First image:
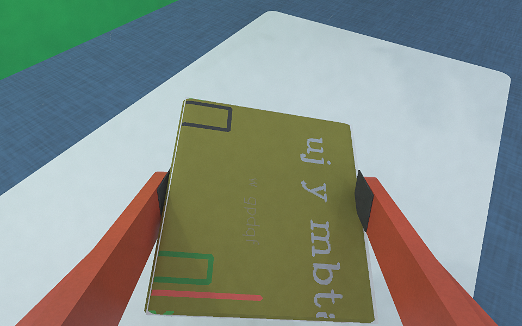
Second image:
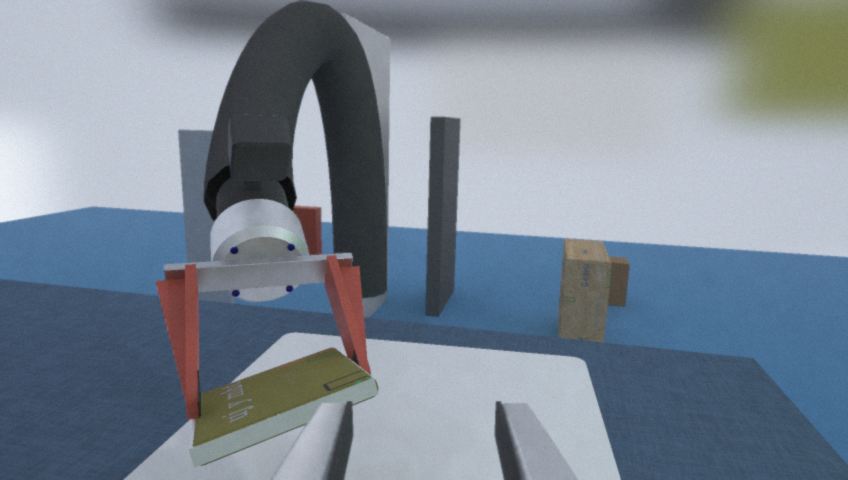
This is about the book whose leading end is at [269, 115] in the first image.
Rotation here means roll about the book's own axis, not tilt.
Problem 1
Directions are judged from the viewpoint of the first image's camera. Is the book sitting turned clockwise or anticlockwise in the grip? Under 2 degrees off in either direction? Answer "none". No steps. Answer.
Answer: Clockwise
